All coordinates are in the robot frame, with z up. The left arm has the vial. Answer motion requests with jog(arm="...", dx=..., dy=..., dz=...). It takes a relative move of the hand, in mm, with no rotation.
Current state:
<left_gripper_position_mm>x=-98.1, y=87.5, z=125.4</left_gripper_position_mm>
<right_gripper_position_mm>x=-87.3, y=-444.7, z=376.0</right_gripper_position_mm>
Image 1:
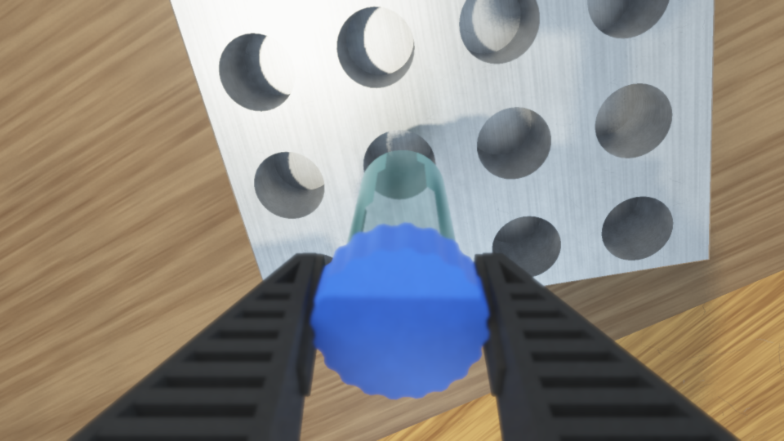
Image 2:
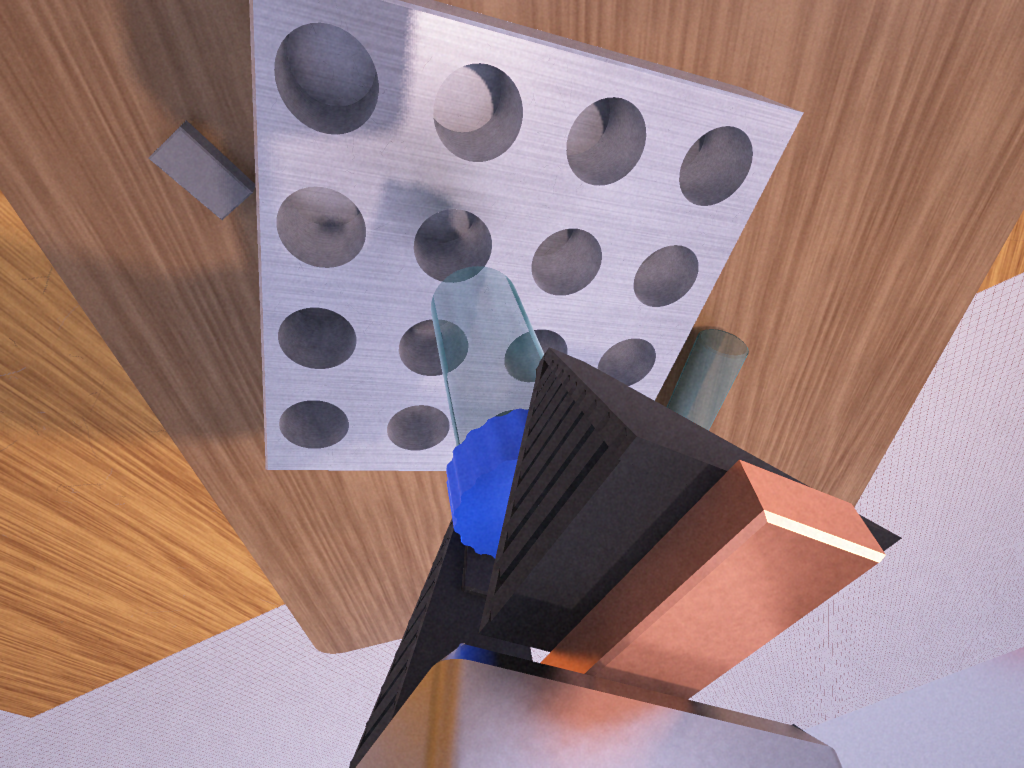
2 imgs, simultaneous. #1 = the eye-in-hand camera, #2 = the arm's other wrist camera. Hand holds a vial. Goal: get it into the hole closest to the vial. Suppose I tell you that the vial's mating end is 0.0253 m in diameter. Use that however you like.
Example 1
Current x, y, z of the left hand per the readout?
x=-98.1, y=87.5, z=125.4

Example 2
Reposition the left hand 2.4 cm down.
jog(arm="left", dx=0.0, dy=0.0, dz=-24.0)
